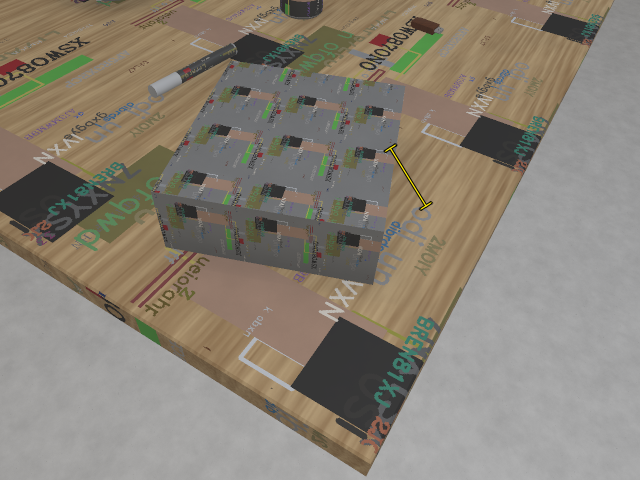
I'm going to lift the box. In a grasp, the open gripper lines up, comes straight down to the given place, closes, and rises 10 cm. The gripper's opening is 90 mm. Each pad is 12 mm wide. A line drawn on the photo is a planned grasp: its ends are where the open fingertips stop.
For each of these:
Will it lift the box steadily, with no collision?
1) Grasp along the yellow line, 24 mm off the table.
No
